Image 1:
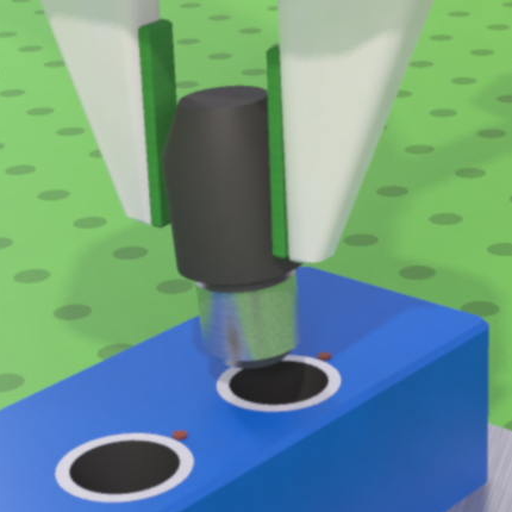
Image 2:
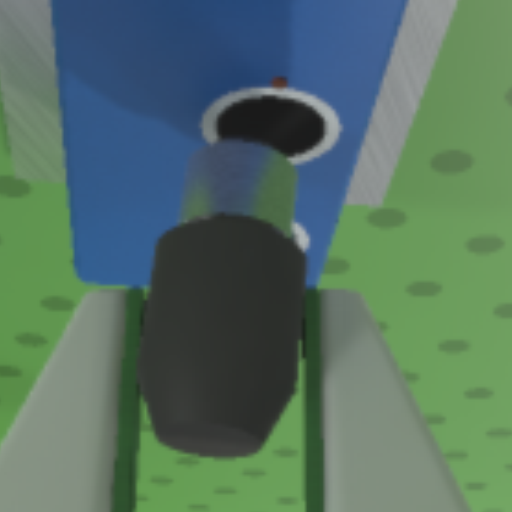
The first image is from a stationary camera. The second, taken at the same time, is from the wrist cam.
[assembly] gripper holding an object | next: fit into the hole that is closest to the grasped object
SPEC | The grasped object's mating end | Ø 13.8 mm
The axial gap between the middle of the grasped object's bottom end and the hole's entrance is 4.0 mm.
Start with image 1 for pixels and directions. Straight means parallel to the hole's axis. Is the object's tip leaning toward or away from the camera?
It's leaning toward the camera.

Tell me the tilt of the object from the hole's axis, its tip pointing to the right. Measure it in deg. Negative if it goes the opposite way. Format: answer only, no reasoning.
3

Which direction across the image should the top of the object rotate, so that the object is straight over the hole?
Right

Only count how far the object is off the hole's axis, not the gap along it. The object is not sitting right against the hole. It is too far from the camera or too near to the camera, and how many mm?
Too far from the camera, by 1 mm.

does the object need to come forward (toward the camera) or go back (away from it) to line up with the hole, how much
forward, 1 mm
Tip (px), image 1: (254, 353)
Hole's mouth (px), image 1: (278, 382)
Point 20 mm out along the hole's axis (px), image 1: (271, 249)
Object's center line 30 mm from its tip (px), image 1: (229, 146)
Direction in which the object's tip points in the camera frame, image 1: [0.08, 0.92, 0.39]
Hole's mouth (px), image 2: (270, 128)
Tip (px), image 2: (243, 158)
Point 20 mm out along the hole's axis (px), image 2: (266, 269)
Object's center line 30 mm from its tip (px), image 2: (215, 383)
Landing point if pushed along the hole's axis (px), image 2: (244, 131)
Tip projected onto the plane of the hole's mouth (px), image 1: (256, 379)

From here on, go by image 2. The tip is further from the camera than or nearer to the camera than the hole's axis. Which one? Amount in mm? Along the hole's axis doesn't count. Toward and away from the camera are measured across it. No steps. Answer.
Further, 1 mm

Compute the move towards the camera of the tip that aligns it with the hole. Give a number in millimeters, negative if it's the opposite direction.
1
